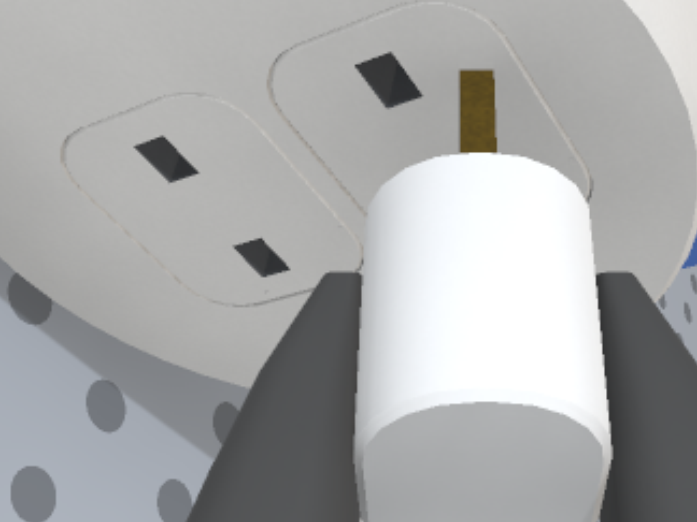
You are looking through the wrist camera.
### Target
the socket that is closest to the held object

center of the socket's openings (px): (433, 141)
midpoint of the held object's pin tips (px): (474, 154)
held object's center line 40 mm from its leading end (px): (479, 420)
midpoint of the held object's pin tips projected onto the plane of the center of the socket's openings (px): (476, 139)
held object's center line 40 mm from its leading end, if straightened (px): (431, 420)
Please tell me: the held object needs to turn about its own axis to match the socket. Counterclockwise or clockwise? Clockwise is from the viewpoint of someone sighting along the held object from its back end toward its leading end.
counterclockwise
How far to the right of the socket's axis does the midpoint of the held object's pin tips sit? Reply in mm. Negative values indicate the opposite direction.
5
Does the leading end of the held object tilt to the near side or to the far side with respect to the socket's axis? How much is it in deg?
far side, 1°
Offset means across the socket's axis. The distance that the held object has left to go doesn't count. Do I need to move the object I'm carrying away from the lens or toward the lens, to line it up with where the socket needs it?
I need to move it away from the lens.
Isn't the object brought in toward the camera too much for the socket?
Yes
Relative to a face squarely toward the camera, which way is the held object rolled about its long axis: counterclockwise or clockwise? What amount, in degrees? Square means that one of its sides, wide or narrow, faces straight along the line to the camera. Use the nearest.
clockwise, 2°
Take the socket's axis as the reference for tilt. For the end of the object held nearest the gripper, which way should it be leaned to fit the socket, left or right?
left
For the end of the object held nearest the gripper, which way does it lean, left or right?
right
